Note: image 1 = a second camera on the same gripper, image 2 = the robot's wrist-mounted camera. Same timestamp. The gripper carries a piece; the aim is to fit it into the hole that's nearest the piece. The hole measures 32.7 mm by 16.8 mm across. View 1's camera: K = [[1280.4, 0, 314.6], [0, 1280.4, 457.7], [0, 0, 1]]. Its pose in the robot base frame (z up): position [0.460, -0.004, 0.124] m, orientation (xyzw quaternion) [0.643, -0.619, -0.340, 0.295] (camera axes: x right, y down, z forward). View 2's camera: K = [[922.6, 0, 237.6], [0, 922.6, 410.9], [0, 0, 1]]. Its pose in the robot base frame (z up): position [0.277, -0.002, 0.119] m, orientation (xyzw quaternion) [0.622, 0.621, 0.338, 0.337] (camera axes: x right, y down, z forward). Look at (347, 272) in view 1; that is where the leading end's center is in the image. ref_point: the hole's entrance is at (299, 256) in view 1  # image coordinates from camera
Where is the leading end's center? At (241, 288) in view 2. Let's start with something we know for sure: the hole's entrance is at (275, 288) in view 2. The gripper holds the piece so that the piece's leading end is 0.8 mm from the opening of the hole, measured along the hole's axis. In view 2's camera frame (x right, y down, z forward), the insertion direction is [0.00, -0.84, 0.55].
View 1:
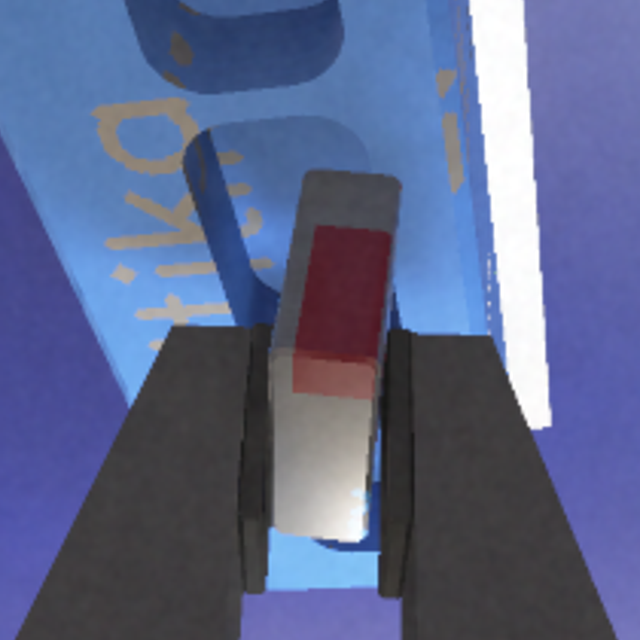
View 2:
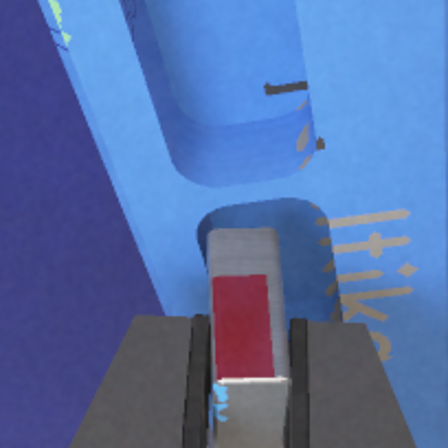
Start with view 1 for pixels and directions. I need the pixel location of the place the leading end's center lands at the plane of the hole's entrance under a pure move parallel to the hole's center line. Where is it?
(348, 266)

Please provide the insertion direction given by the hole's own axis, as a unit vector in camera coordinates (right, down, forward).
[0.07, -0.80, 0.59]

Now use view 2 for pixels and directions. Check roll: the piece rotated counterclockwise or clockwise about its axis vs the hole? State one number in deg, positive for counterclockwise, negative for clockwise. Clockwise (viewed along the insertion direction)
-11

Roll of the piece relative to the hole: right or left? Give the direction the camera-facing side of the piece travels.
right

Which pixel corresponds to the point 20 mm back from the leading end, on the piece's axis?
(249, 416)

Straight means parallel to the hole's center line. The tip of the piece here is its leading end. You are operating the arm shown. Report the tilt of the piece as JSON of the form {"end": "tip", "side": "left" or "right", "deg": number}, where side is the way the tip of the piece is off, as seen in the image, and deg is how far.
{"end": "tip", "side": "left", "deg": 3}

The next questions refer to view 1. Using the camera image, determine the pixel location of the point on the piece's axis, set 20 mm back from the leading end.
(324, 431)

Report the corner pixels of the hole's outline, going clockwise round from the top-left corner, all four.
(168, 129), (359, 108), (408, 362), (252, 373)

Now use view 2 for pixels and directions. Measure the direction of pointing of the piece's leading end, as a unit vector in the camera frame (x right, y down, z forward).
[-0.05, -0.86, 0.51]

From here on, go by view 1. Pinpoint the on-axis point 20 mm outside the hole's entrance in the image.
(281, 420)

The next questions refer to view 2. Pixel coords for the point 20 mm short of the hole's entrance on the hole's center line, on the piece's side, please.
(279, 411)

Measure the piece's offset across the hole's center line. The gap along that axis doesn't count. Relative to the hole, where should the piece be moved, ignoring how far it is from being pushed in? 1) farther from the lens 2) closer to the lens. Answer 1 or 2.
1

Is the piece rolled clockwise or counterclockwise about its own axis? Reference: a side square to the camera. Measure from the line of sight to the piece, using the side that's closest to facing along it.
clockwise

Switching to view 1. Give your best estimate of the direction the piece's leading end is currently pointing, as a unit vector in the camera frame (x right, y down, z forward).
[0.12, -0.77, 0.62]

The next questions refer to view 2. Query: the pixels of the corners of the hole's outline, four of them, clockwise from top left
(187, 211), (324, 191), (348, 352), (237, 364)

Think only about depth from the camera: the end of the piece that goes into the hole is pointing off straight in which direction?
Toward the camera

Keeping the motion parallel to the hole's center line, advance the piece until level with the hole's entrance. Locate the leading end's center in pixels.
(241, 284)
